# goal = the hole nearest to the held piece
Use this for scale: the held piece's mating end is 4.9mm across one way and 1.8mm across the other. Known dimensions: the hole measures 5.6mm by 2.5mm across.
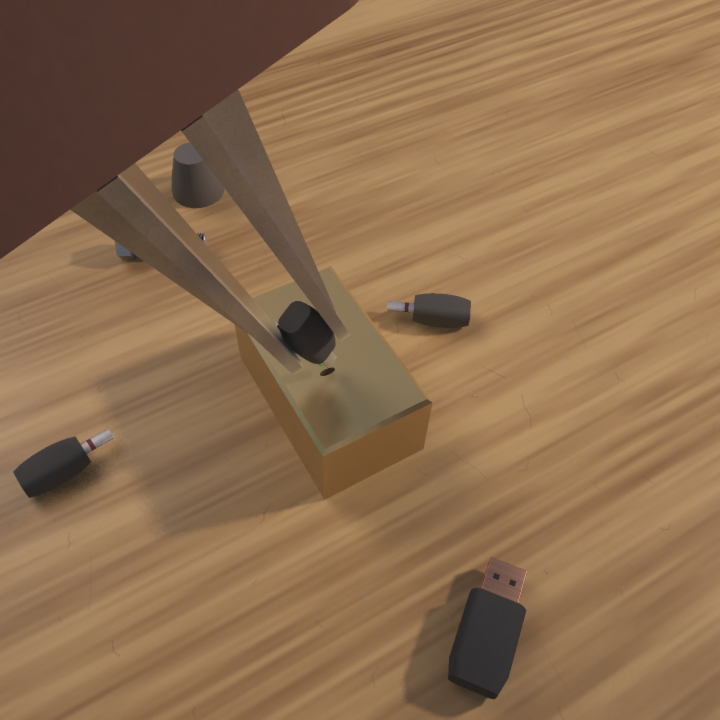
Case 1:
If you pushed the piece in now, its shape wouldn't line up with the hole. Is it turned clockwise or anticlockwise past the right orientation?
It's turned anticlockwise past it.
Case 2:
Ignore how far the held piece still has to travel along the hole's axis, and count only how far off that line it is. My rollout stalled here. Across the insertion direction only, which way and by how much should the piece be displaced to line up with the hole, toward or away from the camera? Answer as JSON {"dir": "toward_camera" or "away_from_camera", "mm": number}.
{"dir": "toward_camera", "mm": 0.7}
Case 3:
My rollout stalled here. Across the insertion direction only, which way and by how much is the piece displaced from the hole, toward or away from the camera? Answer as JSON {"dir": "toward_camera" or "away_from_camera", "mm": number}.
{"dir": "away_from_camera", "mm": 0.7}
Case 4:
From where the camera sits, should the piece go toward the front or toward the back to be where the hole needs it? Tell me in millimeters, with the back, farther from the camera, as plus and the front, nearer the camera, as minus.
-0.7 mm
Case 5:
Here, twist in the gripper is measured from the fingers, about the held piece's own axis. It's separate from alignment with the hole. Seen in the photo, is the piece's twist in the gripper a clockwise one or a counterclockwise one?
It's a counterclockwise twist.
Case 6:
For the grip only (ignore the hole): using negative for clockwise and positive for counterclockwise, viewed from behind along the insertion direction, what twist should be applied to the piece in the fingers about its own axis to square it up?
-21°
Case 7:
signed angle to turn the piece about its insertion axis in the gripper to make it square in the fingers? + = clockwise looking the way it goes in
+21°
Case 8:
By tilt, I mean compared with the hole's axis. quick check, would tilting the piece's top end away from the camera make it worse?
no
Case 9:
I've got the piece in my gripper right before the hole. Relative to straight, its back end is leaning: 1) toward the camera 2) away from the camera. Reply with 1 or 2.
1
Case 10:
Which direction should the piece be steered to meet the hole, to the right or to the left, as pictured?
It should be steered to the left.
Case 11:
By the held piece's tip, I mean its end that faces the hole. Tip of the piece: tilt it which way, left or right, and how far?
19° to the left
